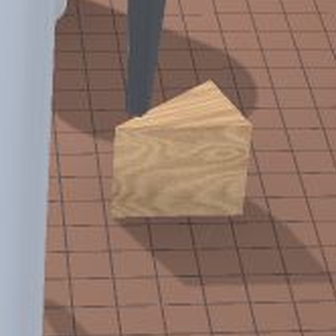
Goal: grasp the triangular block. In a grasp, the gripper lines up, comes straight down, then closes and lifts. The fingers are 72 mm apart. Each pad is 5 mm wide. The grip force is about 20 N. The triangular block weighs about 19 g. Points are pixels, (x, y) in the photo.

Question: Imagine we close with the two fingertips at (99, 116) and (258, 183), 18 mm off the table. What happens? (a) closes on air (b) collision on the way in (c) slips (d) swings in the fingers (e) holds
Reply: e
